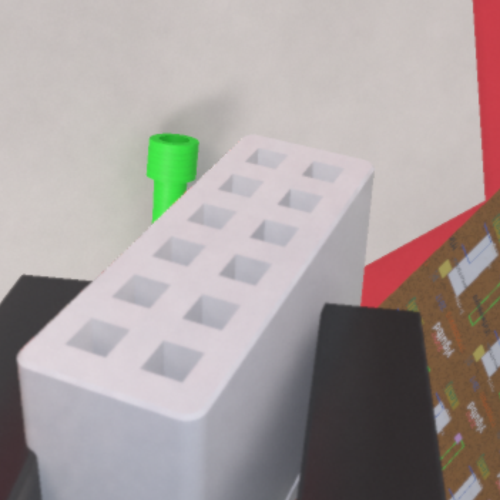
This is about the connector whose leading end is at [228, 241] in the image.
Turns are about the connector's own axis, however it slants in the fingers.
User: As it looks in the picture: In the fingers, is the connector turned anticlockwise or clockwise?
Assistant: clockwise
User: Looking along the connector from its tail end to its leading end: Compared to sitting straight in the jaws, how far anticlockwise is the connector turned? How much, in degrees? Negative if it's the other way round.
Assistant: 16
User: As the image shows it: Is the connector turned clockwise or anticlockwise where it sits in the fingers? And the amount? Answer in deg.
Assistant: 16° clockwise
